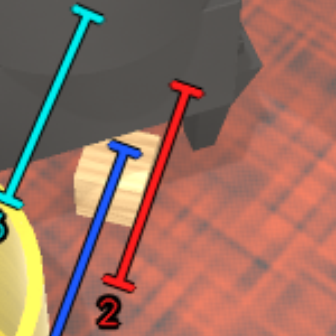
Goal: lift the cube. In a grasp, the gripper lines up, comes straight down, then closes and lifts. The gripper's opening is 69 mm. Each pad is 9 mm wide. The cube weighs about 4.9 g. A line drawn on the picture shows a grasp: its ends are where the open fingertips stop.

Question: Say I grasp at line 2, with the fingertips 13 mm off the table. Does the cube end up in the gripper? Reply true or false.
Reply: true
